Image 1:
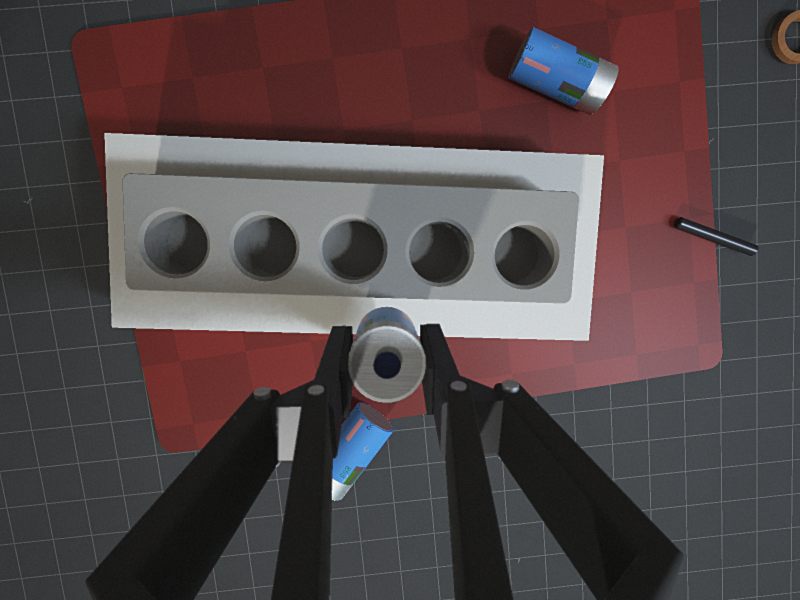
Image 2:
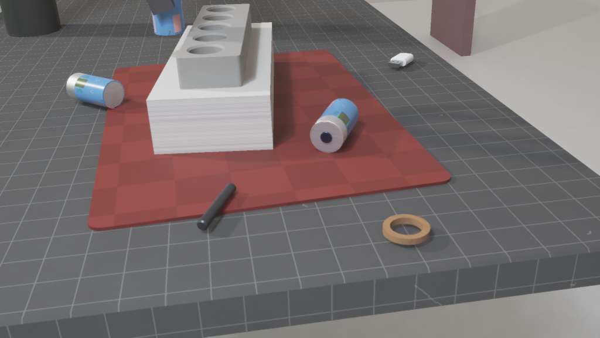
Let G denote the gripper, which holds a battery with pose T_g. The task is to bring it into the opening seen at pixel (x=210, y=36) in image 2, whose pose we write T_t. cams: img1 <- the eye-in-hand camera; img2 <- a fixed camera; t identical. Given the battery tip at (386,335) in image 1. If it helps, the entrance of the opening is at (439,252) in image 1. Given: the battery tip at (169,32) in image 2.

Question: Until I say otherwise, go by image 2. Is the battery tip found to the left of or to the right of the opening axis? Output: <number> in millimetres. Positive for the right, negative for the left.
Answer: -33.5
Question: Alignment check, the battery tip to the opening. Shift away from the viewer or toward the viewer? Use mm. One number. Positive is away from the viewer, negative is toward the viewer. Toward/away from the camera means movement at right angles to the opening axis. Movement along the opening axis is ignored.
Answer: -27.4
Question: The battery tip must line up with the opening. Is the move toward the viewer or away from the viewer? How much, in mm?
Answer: Toward, 27.4 mm
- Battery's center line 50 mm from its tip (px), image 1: (387,364)
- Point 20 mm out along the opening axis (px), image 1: (446,252)
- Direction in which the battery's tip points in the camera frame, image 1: [-0.04, -0.11, 0.99]
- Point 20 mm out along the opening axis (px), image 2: (208,12)
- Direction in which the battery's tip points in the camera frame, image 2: [0.03, 0.90, 0.44]
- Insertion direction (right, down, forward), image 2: [0.03, 0.90, 0.44]
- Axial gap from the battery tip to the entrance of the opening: 0.1 mm
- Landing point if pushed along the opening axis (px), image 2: (169,32)
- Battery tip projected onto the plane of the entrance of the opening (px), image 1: (386,335)
